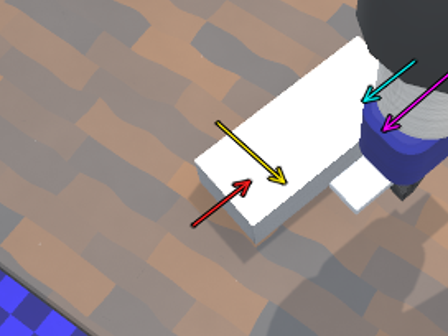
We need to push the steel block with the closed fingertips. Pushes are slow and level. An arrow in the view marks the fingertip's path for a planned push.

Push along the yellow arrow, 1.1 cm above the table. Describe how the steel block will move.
It slides, and turns counterclockwise by about 30° (seen from above).
